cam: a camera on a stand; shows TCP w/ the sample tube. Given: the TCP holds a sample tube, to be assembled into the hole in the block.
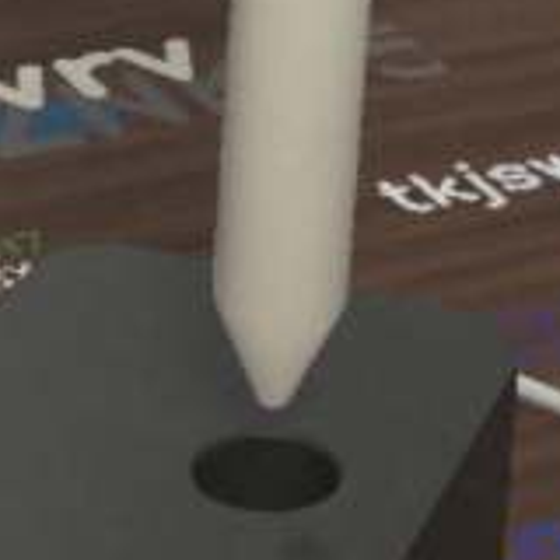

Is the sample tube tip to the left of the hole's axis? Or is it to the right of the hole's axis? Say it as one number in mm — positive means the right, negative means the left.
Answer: 0

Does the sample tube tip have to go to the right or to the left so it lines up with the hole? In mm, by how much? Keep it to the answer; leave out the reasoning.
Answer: 0 mm

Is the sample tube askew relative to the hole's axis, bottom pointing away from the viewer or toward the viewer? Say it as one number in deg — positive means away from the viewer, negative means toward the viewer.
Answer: 2

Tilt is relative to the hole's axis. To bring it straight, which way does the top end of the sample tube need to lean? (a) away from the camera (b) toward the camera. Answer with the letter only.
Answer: a

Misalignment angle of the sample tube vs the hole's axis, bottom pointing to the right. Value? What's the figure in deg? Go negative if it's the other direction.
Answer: -1
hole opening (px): [266, 470]
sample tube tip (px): [272, 398]
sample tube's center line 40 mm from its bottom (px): [298, 39]
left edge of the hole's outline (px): [193, 467]
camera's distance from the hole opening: 40.2 cm
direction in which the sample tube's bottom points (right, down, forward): [-0.10, 0.93, 0.35]
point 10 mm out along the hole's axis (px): [272, 382]
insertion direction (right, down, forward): [-0.08, 0.95, 0.31]
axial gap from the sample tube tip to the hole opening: 8 mm
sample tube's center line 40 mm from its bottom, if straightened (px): [294, 32]
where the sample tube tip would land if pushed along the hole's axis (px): [268, 470]
